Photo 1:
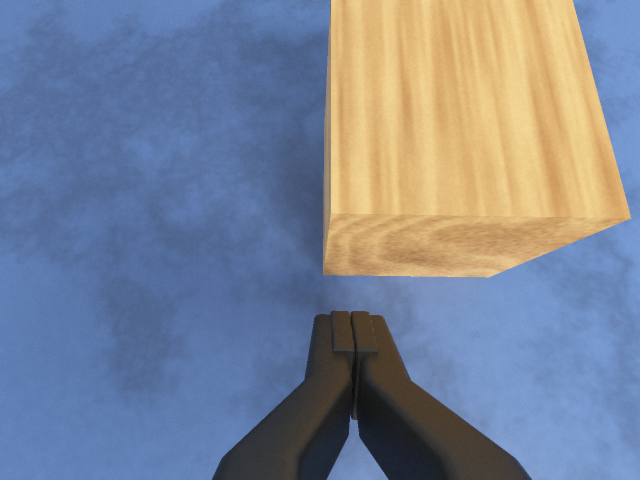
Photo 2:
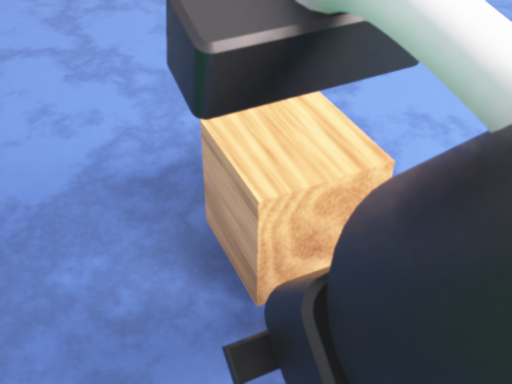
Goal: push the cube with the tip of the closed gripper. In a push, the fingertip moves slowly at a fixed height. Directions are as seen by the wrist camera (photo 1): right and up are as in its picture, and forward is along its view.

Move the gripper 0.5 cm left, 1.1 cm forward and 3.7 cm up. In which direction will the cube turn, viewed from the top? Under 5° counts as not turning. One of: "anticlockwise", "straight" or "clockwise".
clockwise

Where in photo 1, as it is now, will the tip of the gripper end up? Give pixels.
[328, 219]

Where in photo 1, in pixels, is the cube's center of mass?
[424, 159]

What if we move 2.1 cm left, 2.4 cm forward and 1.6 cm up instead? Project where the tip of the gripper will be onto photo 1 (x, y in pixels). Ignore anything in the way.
[284, 279]
